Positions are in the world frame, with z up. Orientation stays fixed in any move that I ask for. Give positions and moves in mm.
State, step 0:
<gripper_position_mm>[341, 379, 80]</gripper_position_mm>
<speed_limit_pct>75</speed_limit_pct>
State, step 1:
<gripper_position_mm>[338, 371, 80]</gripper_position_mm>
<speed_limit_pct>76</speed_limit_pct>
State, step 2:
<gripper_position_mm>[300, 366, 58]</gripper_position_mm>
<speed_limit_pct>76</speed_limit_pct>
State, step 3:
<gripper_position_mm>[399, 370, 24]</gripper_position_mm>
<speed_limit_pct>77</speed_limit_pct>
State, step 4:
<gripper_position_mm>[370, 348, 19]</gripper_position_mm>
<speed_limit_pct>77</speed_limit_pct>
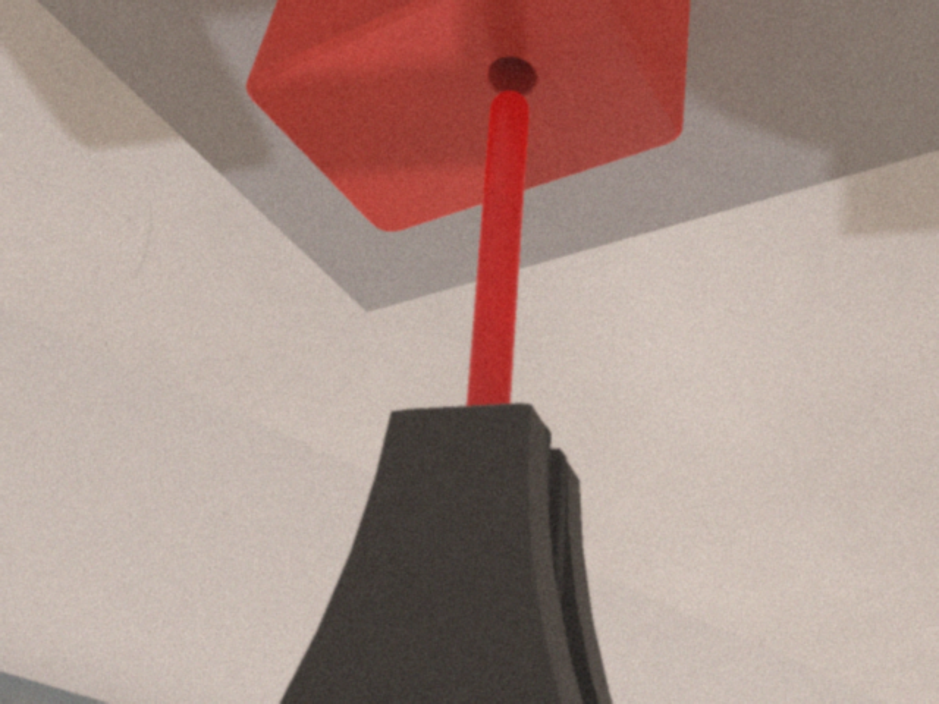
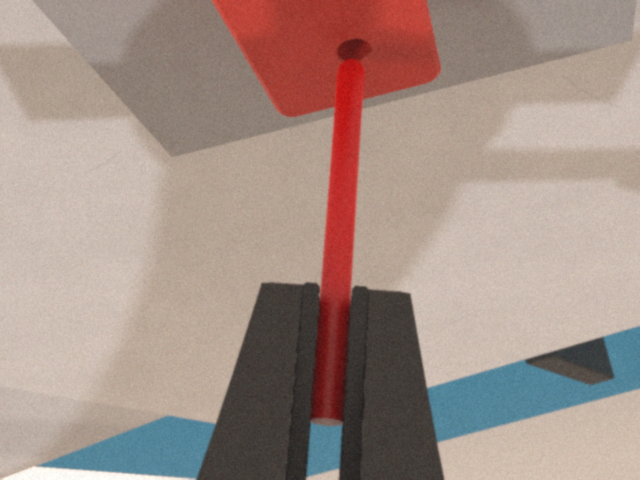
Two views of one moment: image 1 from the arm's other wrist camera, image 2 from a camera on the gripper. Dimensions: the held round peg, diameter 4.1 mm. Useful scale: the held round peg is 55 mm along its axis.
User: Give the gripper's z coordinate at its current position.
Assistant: 19
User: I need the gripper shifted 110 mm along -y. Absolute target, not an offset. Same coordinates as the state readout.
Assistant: [370, 238, 19]
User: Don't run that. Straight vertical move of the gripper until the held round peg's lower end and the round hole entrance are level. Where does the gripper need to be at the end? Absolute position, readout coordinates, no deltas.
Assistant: [370, 348, 17]
